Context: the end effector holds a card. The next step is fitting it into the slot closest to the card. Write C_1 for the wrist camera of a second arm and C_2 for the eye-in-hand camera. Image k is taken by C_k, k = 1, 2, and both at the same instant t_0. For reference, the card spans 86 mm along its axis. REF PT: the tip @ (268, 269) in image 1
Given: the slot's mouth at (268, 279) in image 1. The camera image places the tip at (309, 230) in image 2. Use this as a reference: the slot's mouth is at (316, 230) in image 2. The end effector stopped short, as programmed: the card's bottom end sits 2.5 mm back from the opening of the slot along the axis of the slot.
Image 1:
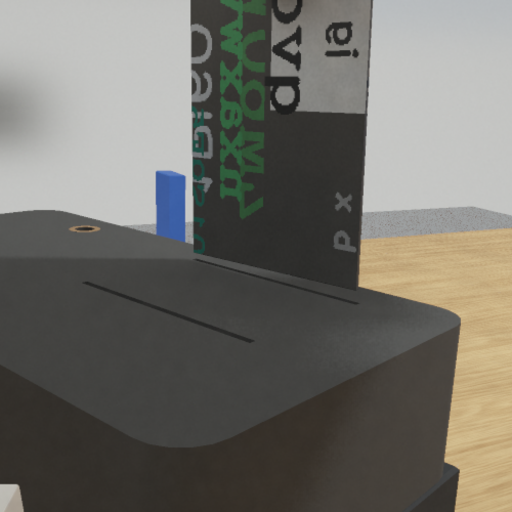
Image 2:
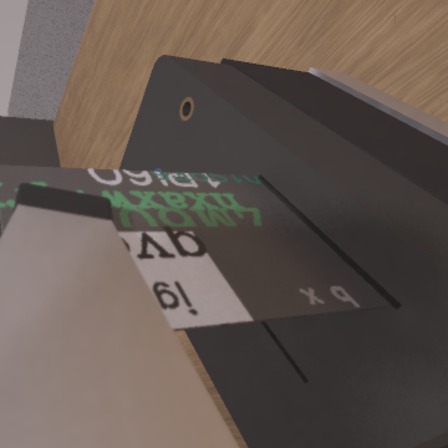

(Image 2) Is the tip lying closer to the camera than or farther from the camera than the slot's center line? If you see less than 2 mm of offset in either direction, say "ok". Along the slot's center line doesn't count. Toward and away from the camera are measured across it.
ok
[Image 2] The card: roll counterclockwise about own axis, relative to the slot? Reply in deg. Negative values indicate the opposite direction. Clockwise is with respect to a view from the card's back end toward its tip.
0.0
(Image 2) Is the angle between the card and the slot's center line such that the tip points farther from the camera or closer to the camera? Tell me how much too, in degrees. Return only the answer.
1.4° closer
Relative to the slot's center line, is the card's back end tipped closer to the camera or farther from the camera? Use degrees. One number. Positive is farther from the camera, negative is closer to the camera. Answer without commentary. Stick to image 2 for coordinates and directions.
1.4
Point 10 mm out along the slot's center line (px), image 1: (269, 240)
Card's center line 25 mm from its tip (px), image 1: (269, 170)
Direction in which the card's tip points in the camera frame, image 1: [-0.02, 0.97, 0.26]
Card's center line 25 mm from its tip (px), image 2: (237, 231)
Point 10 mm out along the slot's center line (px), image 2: (289, 230)
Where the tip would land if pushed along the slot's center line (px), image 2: (316, 230)
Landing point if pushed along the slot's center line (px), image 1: (267, 279)
